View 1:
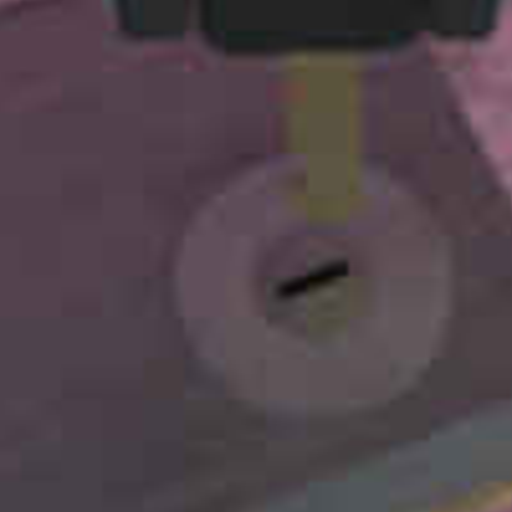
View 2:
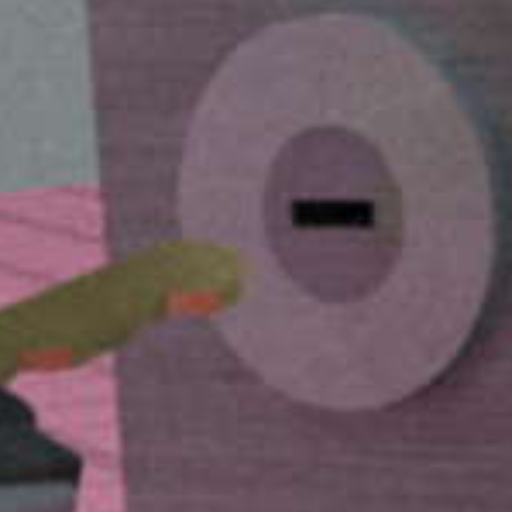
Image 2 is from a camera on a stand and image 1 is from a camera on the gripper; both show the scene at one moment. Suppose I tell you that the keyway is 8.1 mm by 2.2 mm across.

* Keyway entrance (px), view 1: [314, 279]
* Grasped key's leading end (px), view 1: [329, 217]
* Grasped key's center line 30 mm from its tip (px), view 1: [314, 54]
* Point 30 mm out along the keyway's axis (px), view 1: [315, 166]
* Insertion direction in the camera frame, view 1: [0.00, 0.47, 0.88]
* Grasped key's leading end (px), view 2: [229, 261]
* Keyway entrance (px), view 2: [332, 213]
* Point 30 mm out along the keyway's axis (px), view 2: [76, 261]
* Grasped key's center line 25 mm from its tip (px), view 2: [14, 350]
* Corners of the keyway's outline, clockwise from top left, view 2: [290, 199], [373, 199], [375, 228], [292, 228]
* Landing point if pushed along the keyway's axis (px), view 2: [305, 246]
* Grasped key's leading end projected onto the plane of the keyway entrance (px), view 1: [328, 250]

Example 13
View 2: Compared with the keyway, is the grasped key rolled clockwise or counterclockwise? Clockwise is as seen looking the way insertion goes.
Clockwise

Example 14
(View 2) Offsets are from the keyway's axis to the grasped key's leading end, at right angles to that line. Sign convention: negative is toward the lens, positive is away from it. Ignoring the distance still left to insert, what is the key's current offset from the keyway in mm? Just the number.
3

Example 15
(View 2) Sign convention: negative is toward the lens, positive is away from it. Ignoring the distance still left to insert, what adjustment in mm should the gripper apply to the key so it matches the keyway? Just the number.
-3

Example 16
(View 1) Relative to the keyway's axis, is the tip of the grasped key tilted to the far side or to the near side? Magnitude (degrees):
Near side, 7 degrees

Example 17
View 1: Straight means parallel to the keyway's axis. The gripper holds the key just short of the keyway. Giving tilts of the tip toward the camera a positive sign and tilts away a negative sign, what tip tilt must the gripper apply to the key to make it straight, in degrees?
-7°
